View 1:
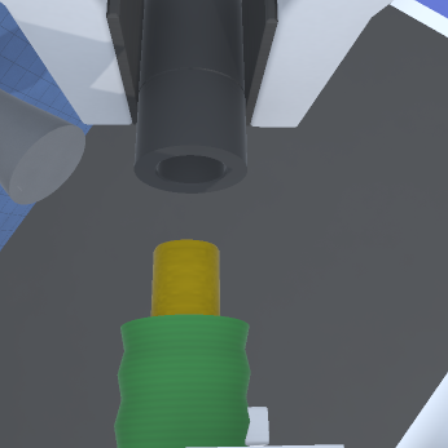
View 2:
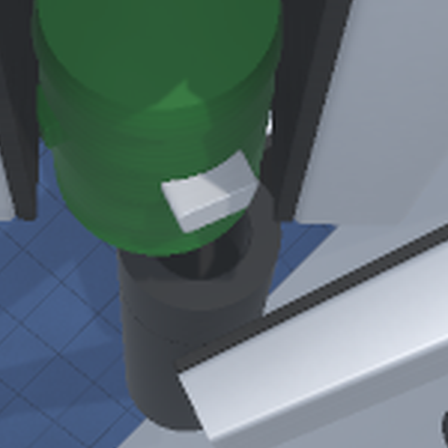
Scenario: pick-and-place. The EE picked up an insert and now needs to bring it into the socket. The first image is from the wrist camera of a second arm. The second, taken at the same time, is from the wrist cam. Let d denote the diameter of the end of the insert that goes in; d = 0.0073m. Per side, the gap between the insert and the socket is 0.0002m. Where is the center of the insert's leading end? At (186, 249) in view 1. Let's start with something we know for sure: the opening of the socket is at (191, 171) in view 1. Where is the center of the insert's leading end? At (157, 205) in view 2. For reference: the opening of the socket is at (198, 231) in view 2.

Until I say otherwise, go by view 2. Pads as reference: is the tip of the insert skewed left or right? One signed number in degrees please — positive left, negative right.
0
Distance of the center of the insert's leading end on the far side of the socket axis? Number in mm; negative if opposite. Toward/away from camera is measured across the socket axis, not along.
-1.2
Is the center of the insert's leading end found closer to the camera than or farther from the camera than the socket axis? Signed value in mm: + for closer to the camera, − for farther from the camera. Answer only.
1.2
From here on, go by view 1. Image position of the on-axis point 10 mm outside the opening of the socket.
(190, 257)
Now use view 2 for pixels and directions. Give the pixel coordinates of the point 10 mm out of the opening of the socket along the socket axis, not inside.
(203, 181)
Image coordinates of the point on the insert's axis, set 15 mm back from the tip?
(158, 115)
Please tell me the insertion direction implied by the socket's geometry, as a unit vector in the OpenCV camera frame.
[-0.08, 0.32, 0.94]
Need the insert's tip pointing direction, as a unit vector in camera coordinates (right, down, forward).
[-0.08, 0.32, 0.94]
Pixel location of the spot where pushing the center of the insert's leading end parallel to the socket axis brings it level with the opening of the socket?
(156, 244)
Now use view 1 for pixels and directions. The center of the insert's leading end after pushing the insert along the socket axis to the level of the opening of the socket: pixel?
(187, 183)
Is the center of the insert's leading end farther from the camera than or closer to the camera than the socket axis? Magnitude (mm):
3.4 mm farther
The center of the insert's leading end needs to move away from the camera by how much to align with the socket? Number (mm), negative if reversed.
-3.4
